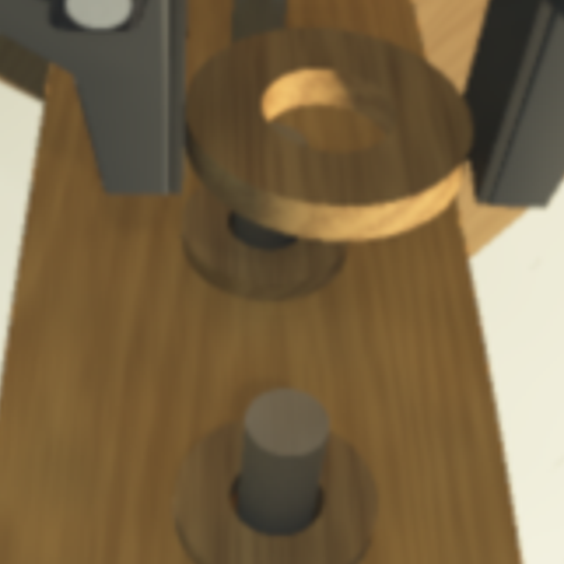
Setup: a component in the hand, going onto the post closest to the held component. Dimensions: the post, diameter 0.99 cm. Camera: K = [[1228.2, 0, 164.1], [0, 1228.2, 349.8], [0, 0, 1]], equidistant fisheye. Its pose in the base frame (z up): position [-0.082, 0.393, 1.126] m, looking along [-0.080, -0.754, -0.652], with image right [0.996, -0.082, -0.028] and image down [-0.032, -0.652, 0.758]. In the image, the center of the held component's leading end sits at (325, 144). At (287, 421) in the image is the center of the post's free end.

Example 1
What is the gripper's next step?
It's lined up and straight, so slide it straight on.
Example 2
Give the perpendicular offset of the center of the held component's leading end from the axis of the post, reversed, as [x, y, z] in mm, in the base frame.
[-0.1, 0.0, 0.2]
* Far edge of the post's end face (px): (292, 389)
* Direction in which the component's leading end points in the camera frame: [-0.01, 0.65, 0.76]
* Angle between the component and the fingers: 10 degrees
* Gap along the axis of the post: 42 mm
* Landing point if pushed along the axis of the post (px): (288, 420)
